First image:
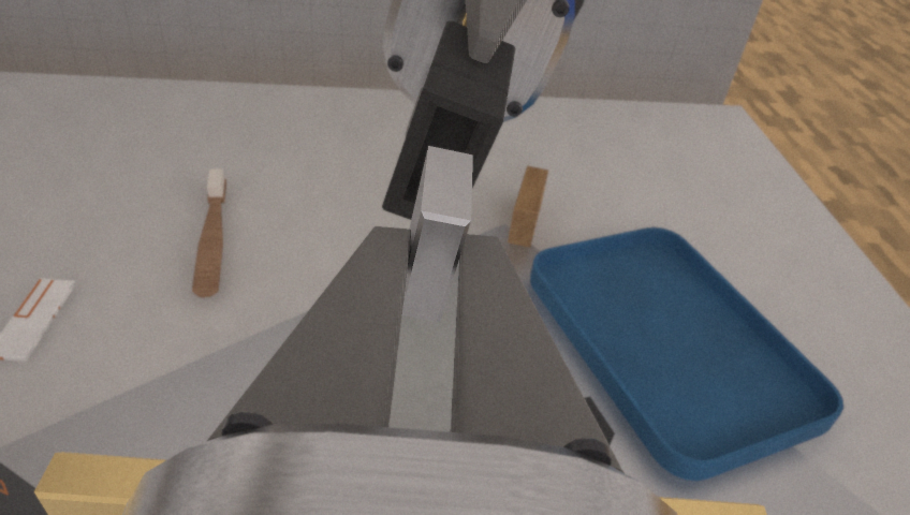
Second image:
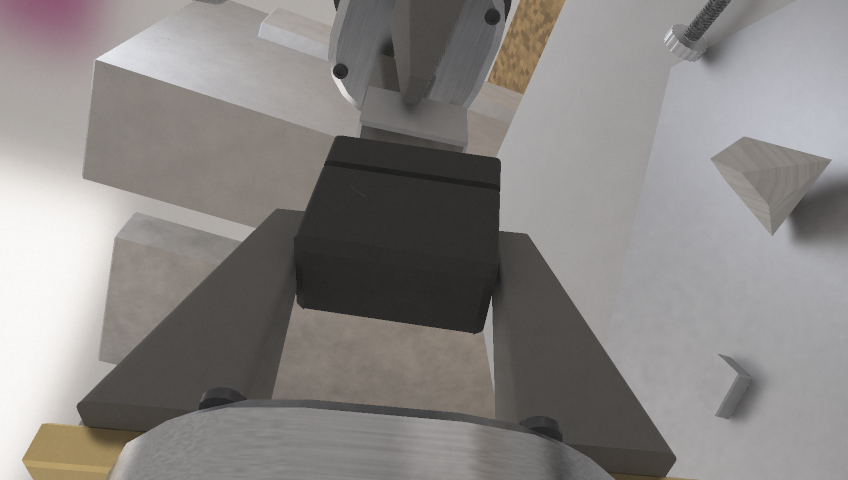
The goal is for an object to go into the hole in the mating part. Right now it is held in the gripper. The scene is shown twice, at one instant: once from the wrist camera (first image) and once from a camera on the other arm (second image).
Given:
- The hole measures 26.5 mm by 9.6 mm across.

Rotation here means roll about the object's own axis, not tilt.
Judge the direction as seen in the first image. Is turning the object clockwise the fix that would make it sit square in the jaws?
No
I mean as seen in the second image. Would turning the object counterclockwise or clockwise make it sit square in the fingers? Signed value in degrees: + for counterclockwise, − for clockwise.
-8
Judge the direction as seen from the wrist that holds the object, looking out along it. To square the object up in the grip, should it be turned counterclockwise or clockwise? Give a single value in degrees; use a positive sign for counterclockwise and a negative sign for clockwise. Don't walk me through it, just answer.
8
